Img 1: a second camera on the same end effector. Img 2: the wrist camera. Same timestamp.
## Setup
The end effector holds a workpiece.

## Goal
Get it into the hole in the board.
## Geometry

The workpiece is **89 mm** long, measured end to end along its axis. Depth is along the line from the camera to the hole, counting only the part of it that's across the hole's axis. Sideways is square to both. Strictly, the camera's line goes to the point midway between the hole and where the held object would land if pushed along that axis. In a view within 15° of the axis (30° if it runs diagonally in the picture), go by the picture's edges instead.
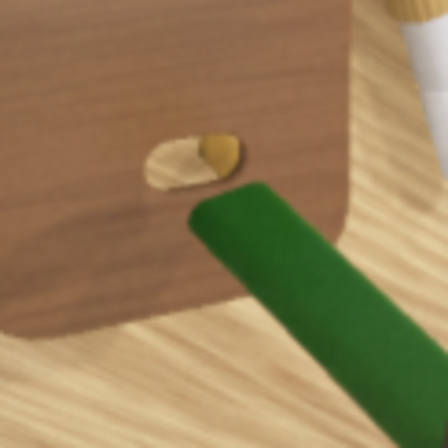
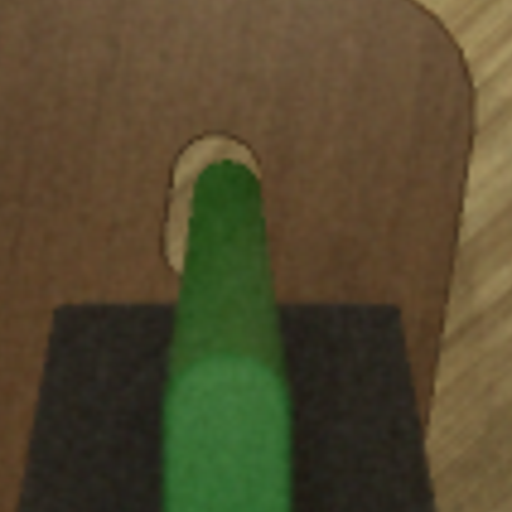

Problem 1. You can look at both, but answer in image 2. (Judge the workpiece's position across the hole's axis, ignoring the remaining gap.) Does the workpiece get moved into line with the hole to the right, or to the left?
left
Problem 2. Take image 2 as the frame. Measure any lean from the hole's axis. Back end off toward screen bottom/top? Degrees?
Toward screen top, 3°
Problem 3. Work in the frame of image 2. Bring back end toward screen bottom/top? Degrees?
Toward screen bottom, 3°
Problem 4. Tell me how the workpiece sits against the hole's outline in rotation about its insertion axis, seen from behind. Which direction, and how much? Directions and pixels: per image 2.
Counterclockwise, 8 degrees
